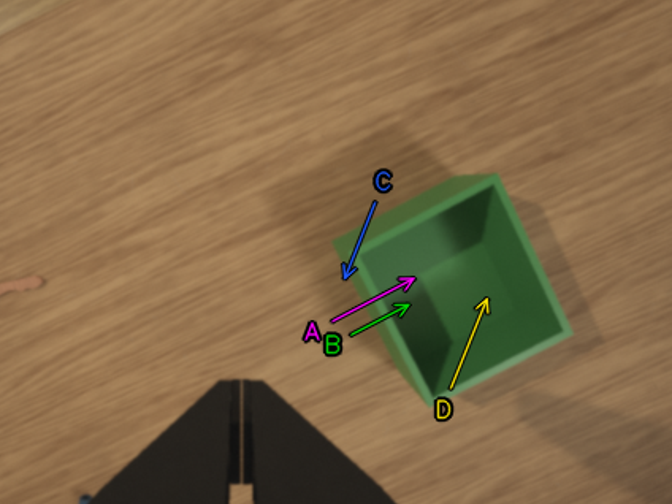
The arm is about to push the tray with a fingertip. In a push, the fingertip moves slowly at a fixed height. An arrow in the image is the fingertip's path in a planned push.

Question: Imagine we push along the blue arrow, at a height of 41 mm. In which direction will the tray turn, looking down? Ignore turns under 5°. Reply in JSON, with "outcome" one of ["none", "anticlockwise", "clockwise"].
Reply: {"outcome": "anticlockwise"}

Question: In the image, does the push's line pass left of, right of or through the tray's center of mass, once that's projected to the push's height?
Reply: Left of it

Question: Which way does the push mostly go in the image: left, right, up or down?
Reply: down

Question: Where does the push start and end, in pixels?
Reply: From (375, 202) to (344, 278)
